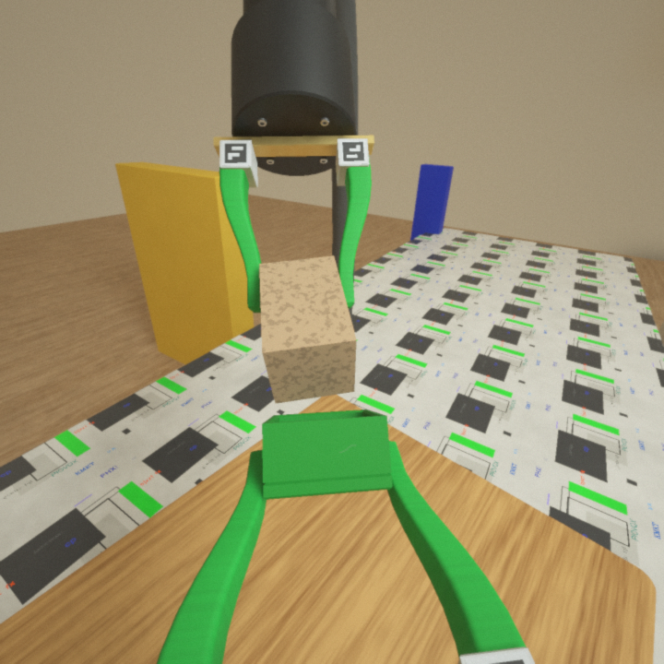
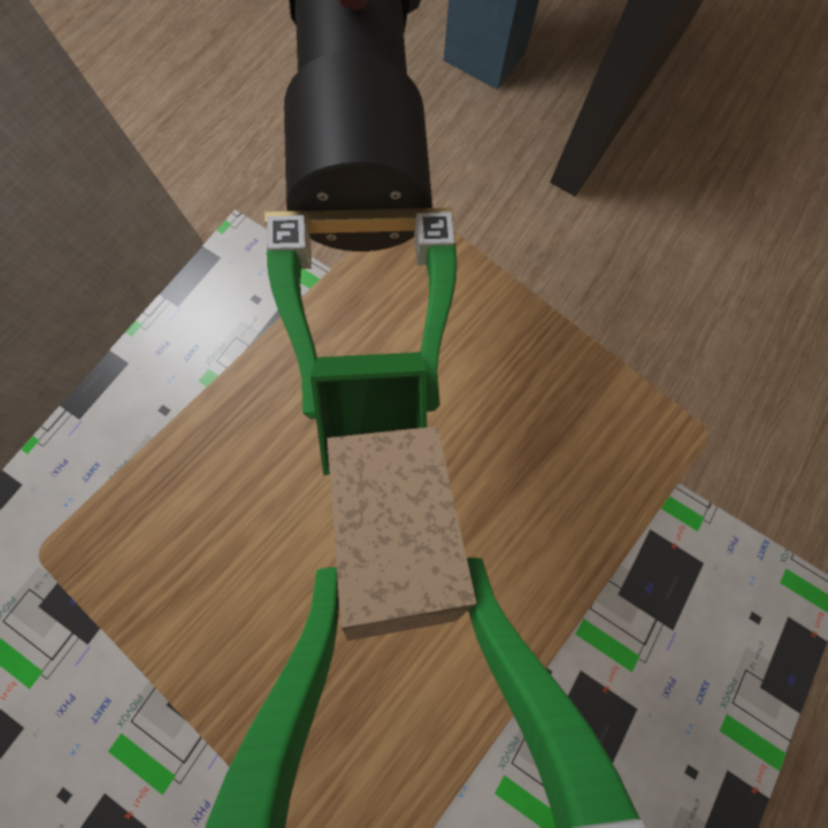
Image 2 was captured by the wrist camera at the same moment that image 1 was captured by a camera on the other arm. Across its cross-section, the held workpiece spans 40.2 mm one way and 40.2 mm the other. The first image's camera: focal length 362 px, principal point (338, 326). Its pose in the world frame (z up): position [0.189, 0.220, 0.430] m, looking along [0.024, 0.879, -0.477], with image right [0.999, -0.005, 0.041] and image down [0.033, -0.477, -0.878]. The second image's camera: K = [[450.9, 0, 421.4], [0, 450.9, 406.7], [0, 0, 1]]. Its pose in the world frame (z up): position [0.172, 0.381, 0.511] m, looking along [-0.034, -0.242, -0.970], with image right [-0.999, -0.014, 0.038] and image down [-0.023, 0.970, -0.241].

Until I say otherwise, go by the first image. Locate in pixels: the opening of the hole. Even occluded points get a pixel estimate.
(322, 415)
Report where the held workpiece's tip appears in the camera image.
(312, 374)
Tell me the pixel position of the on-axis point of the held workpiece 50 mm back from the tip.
(302, 301)
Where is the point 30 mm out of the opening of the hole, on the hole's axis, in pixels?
(319, 347)
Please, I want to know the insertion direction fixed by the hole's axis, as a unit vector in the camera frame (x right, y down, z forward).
[0.06, 0.98, -0.17]
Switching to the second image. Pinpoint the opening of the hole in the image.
(372, 425)
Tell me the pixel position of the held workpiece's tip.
(382, 456)
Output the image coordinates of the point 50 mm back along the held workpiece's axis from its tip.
(400, 586)
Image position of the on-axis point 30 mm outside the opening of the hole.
(373, 461)
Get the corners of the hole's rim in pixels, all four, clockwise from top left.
(318, 383), (419, 377), (421, 462), (329, 469)
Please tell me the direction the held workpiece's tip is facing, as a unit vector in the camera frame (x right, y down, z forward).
[-0.17, -0.84, 0.51]
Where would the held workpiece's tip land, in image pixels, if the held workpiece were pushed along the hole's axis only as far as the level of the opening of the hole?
(381, 435)
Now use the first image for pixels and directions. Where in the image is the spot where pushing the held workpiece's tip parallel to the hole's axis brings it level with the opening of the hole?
(314, 415)
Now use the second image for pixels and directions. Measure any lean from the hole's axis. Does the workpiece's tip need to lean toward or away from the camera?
It needs to lean away from the camera.
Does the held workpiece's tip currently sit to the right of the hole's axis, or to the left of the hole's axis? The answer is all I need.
right
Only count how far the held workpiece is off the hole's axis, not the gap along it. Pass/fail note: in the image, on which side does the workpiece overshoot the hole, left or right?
Right
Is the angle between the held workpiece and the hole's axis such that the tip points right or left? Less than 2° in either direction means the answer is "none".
left
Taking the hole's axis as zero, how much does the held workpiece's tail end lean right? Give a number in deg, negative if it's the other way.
5.2
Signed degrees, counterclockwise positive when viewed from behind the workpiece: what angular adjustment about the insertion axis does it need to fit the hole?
+1.6
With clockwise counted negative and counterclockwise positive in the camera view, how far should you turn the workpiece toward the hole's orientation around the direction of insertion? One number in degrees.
+1.6°
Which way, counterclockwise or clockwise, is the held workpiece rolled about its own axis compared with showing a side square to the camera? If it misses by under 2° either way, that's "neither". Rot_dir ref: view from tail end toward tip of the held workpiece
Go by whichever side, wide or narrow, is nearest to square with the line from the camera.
clockwise
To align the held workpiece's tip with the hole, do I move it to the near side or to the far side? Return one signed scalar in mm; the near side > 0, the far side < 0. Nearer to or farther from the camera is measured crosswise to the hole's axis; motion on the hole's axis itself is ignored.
5.1
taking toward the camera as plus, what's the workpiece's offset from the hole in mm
-5.1 mm
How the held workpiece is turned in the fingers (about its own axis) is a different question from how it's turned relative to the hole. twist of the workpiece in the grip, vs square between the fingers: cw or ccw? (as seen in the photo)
cw
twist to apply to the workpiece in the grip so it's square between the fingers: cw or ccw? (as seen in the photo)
ccw
